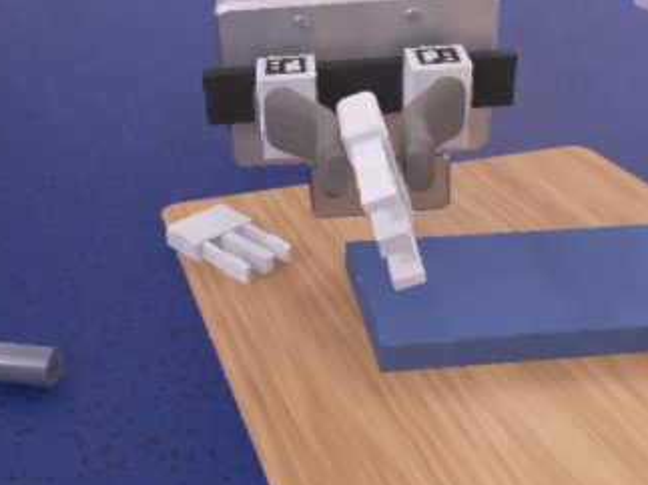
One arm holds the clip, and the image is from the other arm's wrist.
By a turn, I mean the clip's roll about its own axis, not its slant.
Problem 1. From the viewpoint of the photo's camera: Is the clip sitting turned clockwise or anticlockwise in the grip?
anticlockwise
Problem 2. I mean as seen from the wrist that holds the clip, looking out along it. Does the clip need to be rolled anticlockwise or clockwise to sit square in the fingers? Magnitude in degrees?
17.0° anticlockwise
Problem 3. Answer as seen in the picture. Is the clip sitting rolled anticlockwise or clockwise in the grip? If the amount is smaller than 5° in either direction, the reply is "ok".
anticlockwise
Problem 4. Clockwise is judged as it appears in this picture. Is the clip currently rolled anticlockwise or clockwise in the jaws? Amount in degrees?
17.0° anticlockwise
